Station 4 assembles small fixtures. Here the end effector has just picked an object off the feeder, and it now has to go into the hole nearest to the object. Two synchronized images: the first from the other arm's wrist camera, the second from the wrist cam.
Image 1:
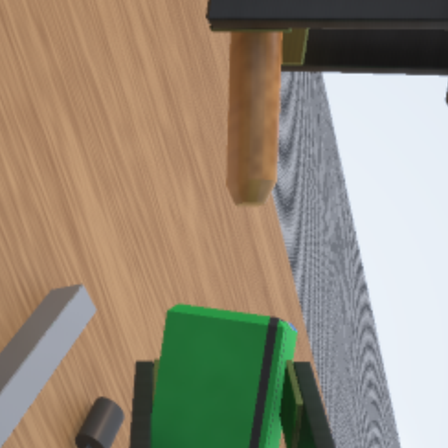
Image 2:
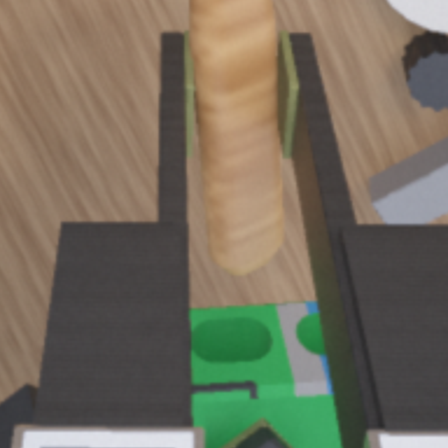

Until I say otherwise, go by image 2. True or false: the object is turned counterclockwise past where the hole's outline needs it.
True
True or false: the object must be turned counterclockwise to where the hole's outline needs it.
False
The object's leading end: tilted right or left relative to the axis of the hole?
Right
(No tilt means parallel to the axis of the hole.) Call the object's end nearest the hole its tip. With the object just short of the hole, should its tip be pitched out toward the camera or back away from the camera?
Back away from the camera
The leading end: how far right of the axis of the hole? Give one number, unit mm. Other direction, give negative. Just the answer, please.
1.7
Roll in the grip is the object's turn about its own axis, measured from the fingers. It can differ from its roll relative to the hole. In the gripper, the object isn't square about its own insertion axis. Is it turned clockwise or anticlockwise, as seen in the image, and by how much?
anticlockwise, 29°
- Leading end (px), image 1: [250, 204]
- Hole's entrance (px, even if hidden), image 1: [232, 312]
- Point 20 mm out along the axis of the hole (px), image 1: [247, 210]
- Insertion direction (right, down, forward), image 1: [-0.14, 0.99, 0.07]
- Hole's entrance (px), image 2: [231, 339]
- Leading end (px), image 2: [247, 261]
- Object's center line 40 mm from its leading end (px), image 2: [234, 64]
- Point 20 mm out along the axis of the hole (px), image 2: [237, 267]
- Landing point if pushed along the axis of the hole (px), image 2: [240, 339]
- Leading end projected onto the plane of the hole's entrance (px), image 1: [233, 313]
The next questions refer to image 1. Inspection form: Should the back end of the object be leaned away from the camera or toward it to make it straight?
The back end should be leaned 5° away from the camera.
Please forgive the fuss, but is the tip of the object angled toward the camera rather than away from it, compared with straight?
No
